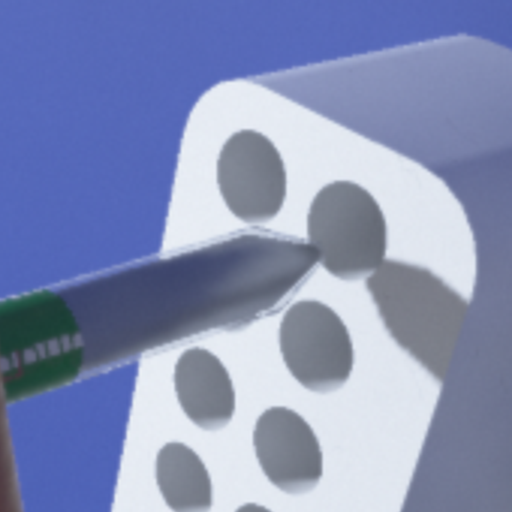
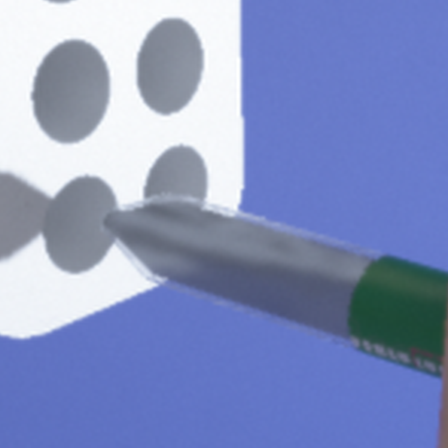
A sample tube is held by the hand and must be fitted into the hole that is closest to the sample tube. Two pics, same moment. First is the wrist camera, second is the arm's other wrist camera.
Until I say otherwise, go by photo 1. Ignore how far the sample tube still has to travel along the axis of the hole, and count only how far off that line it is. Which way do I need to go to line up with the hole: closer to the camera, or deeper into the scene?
Closer to the camera.
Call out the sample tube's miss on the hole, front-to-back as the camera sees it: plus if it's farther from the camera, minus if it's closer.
+0.9 mm
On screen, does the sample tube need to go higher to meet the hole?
Yes
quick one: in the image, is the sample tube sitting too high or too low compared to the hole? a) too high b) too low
b
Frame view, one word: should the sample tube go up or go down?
up
